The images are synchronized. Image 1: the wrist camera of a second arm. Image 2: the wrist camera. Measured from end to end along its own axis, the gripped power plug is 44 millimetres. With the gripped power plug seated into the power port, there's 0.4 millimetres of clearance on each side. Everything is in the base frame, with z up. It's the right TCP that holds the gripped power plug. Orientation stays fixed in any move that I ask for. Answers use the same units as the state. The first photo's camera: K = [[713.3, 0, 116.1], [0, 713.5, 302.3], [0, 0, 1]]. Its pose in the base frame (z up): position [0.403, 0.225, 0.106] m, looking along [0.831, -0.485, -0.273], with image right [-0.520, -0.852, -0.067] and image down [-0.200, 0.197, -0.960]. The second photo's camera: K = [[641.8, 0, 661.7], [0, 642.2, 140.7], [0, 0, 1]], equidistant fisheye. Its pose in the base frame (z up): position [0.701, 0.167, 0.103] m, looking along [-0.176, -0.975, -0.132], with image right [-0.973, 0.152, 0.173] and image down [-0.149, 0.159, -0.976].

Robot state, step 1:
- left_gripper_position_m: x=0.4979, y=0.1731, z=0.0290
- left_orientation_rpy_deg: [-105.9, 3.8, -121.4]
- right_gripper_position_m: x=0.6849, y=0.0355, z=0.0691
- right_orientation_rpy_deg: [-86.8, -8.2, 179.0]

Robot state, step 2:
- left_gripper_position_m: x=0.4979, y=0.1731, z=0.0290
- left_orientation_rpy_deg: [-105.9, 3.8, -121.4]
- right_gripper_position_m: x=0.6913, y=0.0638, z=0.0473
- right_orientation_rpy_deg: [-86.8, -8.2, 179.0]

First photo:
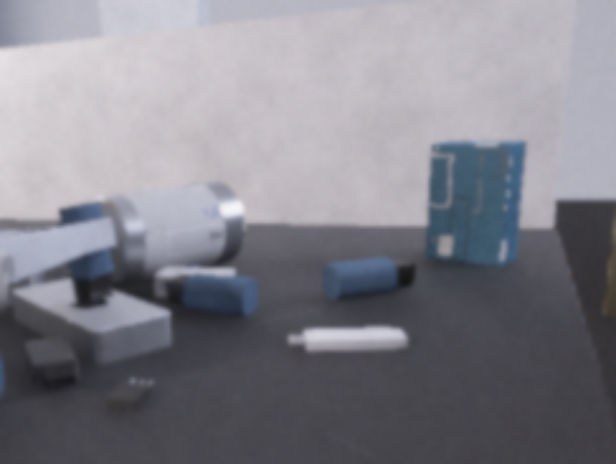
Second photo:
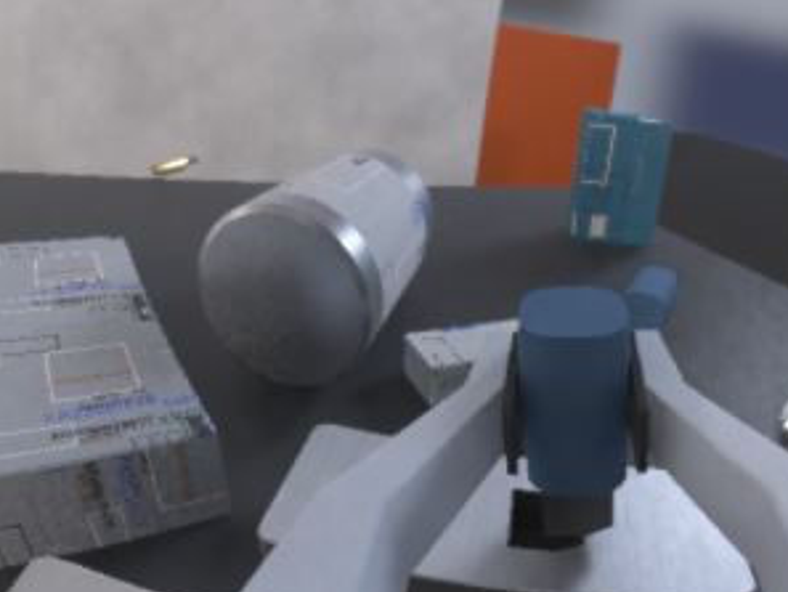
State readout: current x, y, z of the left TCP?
x=0.4979, y=0.1731, z=0.0290
